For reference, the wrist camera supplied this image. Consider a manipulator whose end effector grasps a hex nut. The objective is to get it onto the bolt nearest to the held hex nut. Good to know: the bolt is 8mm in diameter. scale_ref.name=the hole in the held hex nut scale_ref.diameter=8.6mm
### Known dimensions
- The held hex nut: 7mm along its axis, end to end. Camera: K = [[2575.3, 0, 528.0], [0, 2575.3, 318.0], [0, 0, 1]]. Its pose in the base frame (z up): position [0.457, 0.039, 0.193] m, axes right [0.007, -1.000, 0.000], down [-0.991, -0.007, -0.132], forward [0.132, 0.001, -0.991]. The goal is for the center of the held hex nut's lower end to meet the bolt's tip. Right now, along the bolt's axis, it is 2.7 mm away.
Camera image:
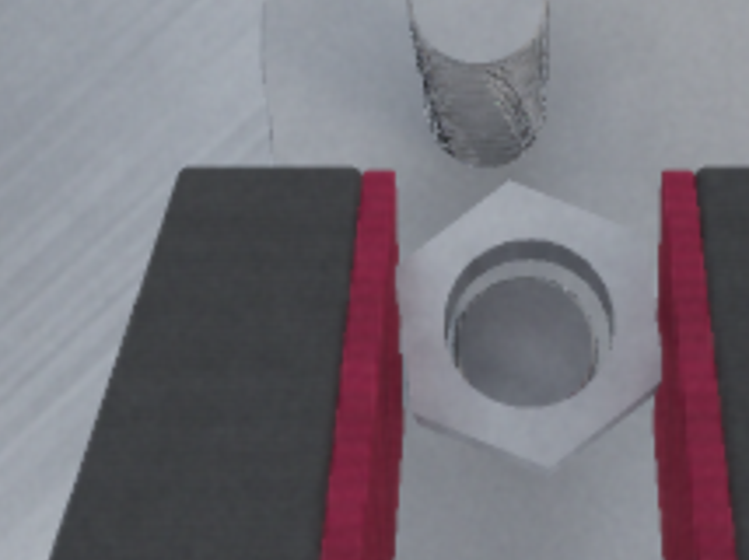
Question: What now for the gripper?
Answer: It's lined up and straight, so guide it straight on.
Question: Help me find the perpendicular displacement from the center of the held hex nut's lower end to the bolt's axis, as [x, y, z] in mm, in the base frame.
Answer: [0.0, 0.2, 0.0]
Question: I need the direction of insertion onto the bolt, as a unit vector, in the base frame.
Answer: [0.00, 0.00, -1.00]
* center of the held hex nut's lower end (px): x=529, y=340
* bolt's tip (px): x=525, y=346
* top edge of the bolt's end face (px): x=525, y=276
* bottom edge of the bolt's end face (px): x=525, y=416
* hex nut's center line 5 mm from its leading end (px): x=529, y=327
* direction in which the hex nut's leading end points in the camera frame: [0.00, 0.13, 0.99]
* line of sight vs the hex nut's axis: 7.2°
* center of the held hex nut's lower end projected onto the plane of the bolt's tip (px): x=529, y=346
